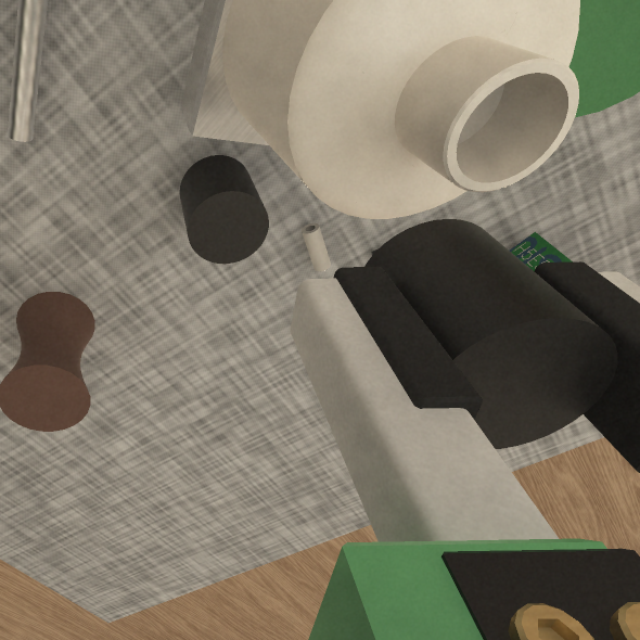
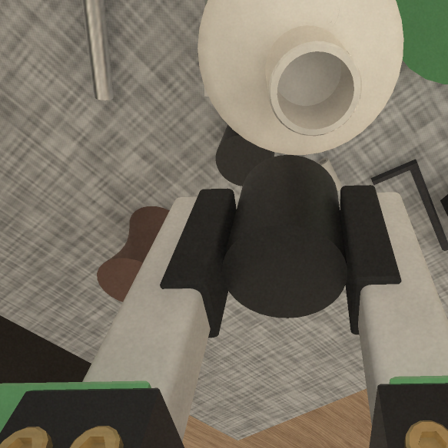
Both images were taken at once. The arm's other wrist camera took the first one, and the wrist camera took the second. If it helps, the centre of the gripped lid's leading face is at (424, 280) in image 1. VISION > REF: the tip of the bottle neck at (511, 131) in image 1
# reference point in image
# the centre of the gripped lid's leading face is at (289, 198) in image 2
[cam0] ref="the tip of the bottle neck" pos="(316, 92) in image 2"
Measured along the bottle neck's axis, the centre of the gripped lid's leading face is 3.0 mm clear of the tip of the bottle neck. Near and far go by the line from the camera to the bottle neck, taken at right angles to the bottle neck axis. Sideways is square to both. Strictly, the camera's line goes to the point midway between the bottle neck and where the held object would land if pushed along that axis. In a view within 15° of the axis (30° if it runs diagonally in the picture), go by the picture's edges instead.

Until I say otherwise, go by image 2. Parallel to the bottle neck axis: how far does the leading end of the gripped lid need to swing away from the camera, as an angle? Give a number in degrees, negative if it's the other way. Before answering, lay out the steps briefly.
If it were straight, the gripped lid would be seen about 34° from end-on
It's seen about 31° from end-on
Its rear end leans 34 - 31 = 3° closer to the camera, so its leading end points farther from the camera
Final answer: -3

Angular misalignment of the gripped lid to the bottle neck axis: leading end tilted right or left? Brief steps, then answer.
Leading end at (289, 198)
30 mm back along its center line: (285, 271)
If it were straight, that would be at (302, 274)
The difference has a component of 15.3 px left
At about 4.6 px/mm, that's 15.3 / 4.6 = 3.3 mm
Its rear end leans asin(3.3 / 30) = 6° that way, so its leading end points right
Final answer: Right

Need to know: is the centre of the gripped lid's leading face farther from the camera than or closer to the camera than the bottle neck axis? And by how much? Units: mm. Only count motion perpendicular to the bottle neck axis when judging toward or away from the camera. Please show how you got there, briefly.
Image 2: leading end at (289, 198), bottle neck at (316, 92)
Image 1: leading end at (424, 280), bottle neck at (511, 131)
Let g be the gap along the axis, d the offset away from image 2's camera, and s the offset to the right in image 2
s ≈ -13.3 mm
In image 2 it looks 22.4 mm out along the axis: 0.36 g + 0.92 d + 0.17 s = 22.4
In image 1 it looks 5.1 mm out along the axis: 0.7 g + 0.41 d + 0.58 s = 5.1
Solving: g = 3.4 mm, d = 25.5 mm
Final answer: Farther, 25.5 mm

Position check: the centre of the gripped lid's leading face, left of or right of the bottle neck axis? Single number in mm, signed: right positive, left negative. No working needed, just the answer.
-13.3
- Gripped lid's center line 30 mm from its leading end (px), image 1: (512, 383)
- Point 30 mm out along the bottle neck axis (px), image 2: (339, 149)
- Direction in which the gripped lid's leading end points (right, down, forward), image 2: [0.00, -0.59, 0.81]
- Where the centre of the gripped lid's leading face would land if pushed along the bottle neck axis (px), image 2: (288, 192)
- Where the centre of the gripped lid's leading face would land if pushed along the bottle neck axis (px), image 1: (416, 272)
